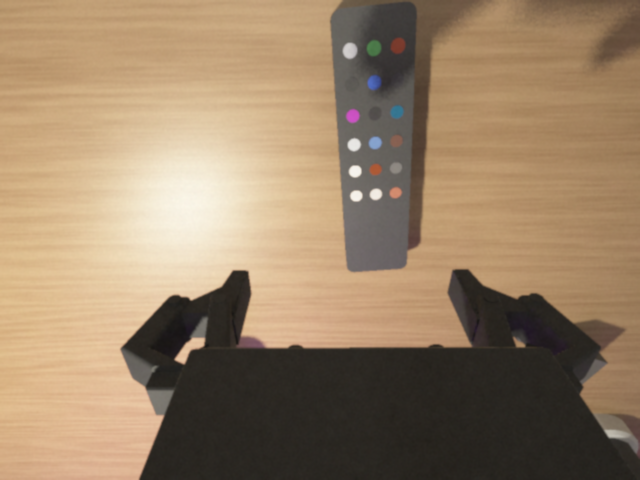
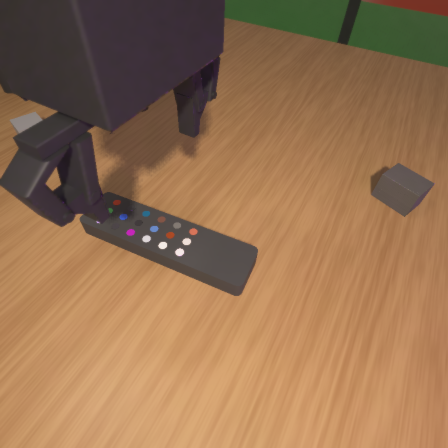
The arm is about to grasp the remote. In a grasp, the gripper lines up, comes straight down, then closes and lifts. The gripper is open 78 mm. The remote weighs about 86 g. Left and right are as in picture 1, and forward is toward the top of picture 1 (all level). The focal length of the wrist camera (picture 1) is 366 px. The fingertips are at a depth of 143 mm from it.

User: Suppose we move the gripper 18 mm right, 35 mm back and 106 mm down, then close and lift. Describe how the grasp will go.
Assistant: It's held firmly, and lifts cleanly.
